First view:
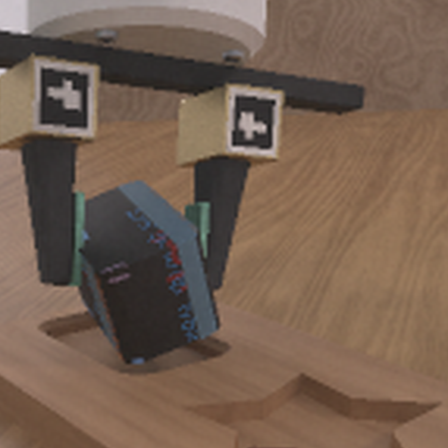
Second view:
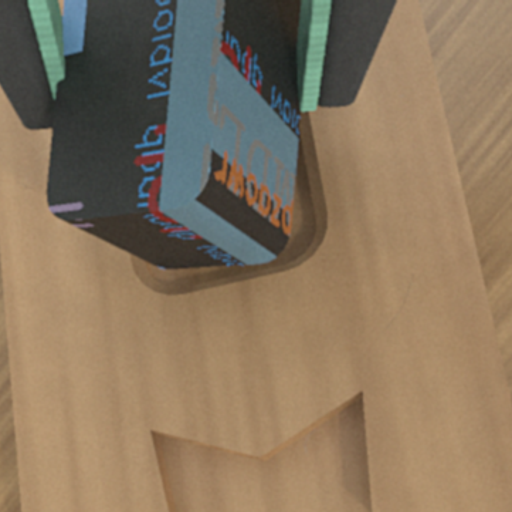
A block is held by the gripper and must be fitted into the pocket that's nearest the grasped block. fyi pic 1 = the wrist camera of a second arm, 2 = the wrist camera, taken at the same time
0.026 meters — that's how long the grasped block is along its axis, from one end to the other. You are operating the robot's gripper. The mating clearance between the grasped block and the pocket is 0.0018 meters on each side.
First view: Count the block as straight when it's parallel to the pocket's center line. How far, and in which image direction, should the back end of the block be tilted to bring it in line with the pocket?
13° to the right
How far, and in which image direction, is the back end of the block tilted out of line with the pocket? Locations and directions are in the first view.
13° to the left
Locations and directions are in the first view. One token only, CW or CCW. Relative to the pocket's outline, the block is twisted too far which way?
CW
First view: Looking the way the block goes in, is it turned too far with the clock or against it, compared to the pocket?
With it
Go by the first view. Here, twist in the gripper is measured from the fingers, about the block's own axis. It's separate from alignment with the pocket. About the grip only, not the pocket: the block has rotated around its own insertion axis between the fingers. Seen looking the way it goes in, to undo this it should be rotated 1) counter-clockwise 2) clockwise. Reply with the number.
1
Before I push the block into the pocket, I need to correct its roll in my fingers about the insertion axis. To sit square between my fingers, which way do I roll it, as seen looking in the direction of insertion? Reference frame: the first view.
Counterclockwise
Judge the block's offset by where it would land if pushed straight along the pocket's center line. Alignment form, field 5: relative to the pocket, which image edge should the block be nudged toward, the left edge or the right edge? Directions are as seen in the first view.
Left edge
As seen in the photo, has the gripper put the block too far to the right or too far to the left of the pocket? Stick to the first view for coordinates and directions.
It has put it too far to the right.
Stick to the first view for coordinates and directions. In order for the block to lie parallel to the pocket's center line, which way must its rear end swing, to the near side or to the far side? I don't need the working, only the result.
Far side
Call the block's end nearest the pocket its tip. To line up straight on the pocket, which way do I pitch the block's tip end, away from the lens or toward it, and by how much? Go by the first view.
Toward the lens, 11°
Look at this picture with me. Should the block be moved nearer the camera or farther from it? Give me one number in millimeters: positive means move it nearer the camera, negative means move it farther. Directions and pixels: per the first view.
-0.6 mm
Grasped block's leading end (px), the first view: [146, 311]
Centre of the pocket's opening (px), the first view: [128, 336]
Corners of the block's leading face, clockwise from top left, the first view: [78, 296], [162, 261], [226, 328], [128, 369]
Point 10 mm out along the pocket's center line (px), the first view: [127, 300]
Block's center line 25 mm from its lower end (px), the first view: [121, 224]
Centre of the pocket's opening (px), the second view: [209, 127]
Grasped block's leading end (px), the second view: [225, 113]
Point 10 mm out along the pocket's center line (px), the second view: [195, 91]
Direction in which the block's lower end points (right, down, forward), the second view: [0.51, 0.07, 0.86]
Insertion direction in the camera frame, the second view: [0.25, 0.17, 0.95]
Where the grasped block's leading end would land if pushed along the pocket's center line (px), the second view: [233, 137]
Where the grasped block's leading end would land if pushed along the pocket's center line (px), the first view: [147, 336]
